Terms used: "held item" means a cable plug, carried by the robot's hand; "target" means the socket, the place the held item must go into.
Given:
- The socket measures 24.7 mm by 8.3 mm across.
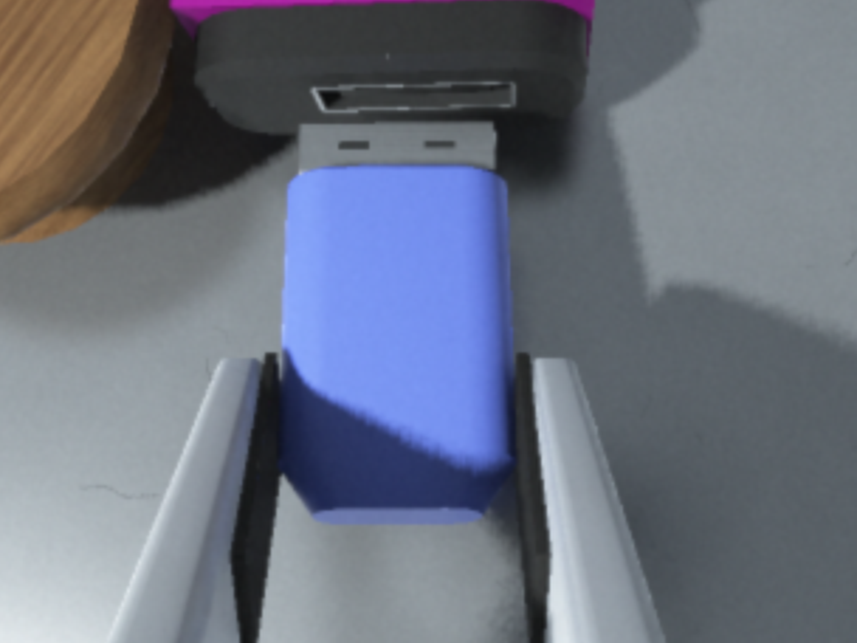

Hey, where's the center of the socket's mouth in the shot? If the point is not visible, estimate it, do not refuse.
(415,96)
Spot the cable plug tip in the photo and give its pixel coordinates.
(397,136)
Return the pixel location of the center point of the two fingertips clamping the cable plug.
(397,400)
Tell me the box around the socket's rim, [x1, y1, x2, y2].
[314, 83, 512, 109]
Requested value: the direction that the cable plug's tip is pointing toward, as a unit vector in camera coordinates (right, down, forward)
[-0.01, -0.91, 0.40]
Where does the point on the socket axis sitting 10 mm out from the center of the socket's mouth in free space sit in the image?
(415,171)
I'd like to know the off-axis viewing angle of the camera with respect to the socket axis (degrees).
71 degrees
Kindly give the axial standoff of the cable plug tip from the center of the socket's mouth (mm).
5 mm
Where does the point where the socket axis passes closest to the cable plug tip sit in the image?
(415,134)
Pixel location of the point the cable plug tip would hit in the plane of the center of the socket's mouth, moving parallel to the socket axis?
(397,99)
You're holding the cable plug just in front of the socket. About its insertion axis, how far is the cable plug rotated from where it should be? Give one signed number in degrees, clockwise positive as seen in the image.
+5°
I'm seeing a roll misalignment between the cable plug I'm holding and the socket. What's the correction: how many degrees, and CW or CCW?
5° CCW
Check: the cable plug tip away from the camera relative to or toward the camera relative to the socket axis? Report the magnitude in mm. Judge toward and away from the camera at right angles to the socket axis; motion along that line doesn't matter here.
away, 1 mm
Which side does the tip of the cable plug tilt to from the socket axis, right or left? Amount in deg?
0 degrees
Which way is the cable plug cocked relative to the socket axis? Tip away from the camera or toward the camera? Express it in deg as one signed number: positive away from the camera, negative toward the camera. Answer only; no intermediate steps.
12
